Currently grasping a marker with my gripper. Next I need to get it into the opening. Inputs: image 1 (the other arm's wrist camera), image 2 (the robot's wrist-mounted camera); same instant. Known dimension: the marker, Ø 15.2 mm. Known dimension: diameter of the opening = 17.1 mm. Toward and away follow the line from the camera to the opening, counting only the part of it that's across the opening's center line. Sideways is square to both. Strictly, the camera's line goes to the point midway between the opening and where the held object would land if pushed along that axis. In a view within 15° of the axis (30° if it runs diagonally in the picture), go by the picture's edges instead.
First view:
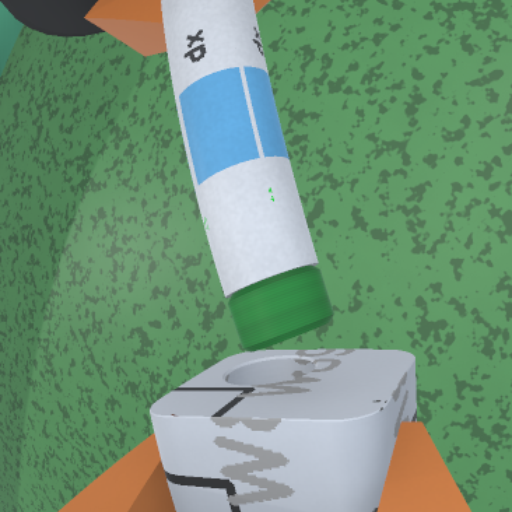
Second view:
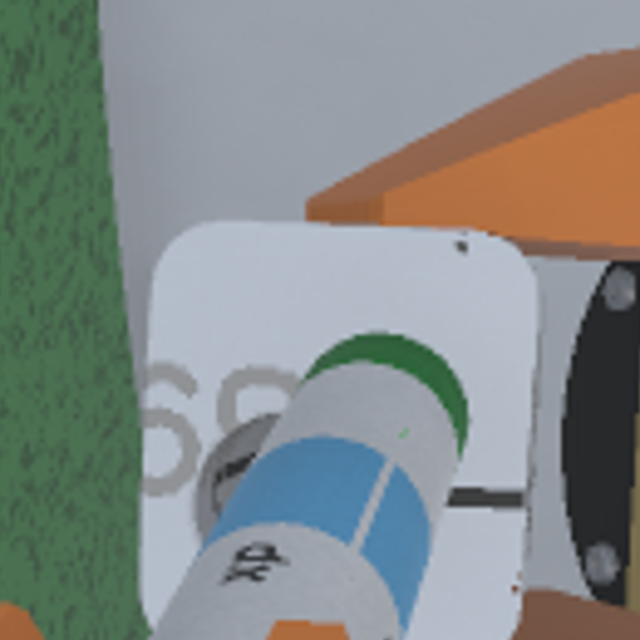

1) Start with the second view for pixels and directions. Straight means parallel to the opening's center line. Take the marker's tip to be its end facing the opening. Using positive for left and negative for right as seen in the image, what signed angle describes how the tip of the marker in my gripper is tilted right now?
-4.0°
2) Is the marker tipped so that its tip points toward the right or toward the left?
Its tip points toward the right.
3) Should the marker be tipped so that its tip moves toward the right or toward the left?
Its tip should move toward the left.
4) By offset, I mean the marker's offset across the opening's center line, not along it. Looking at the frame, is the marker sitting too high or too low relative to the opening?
Too high
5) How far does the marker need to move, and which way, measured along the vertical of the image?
8 mm toward the bottom
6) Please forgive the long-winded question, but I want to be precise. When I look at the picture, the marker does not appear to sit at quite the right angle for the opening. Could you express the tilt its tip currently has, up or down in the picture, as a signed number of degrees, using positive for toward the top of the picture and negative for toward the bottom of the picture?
+16.4°
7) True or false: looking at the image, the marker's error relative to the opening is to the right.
True
